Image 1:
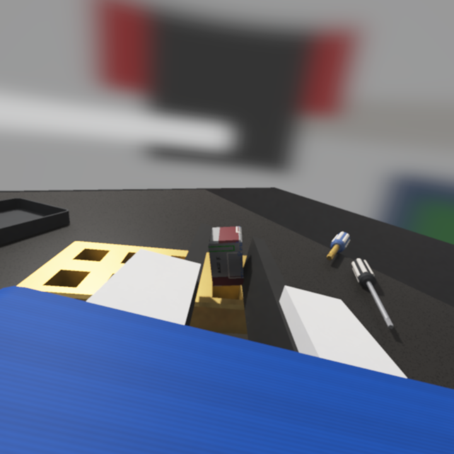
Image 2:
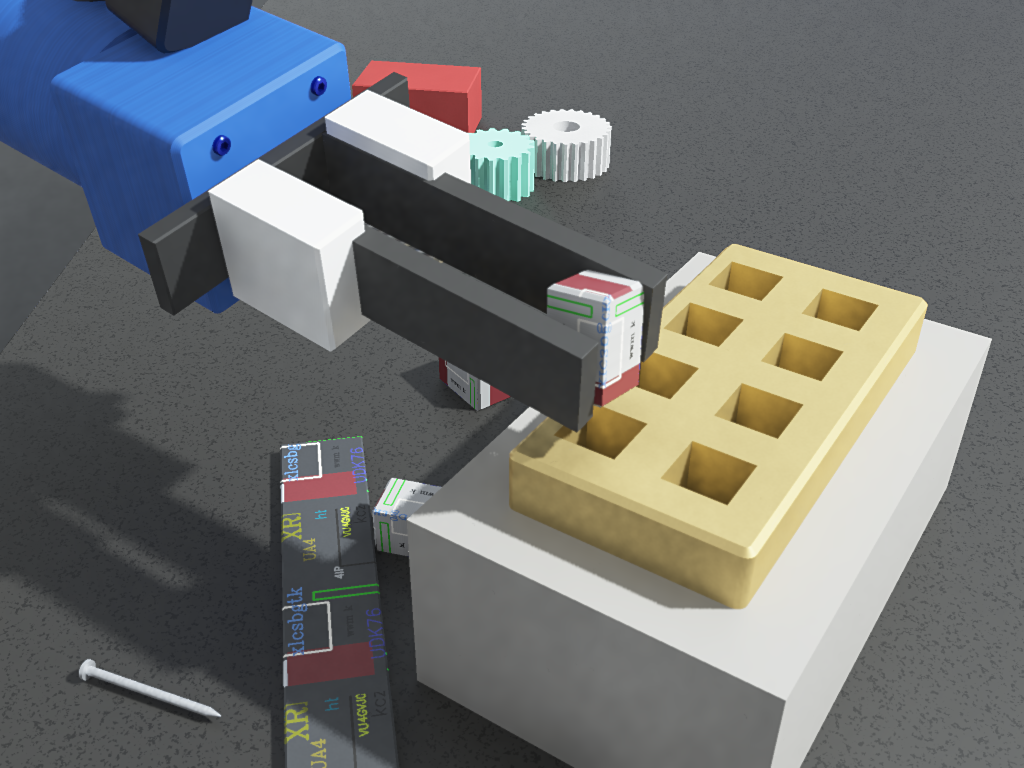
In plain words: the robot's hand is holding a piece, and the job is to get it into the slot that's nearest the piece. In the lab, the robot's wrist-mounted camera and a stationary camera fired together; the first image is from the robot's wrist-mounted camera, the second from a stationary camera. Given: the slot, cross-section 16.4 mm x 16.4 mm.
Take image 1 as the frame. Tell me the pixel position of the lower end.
(228, 277)
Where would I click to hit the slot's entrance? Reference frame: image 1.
(226, 289)
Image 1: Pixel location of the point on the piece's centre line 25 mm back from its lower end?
(225, 235)
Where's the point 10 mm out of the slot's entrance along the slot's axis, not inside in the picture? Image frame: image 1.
(229, 274)
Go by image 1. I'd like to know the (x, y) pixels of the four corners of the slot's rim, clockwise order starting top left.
(212, 280), (240, 283), (243, 299), (212, 297)
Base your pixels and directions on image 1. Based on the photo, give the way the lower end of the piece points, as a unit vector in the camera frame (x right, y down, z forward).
[0.06, 0.90, 0.44]
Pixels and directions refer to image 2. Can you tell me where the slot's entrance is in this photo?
(600, 429)
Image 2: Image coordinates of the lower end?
(591, 390)
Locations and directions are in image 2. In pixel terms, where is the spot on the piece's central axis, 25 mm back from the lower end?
(596, 288)
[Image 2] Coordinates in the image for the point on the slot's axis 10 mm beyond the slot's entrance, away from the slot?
(603, 395)
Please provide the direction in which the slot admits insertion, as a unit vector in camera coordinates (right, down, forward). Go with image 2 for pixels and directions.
[-0.01, 0.82, 0.58]
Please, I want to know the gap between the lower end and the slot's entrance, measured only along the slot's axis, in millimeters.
9.9 mm
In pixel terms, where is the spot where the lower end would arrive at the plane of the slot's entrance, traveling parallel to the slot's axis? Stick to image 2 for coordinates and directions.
(589, 423)
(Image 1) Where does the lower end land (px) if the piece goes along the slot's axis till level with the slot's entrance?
(226, 293)
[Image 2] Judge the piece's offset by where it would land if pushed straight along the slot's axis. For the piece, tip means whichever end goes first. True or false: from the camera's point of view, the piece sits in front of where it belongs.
False
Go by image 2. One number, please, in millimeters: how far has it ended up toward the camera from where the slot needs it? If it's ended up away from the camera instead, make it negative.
-1.9 mm
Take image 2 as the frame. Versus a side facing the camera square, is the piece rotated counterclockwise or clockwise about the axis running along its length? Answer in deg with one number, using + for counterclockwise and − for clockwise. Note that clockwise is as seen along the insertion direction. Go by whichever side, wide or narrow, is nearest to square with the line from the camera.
-32.1
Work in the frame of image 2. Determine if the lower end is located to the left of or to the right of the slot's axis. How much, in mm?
left, 2.7 mm
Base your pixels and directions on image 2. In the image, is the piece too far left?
Yes
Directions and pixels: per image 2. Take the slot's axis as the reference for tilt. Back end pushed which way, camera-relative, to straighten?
Toward the camera.
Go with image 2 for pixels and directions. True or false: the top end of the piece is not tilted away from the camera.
False
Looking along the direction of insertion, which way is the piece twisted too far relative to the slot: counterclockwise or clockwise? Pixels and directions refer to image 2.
clockwise
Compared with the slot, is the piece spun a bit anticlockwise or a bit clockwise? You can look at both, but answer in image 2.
clockwise
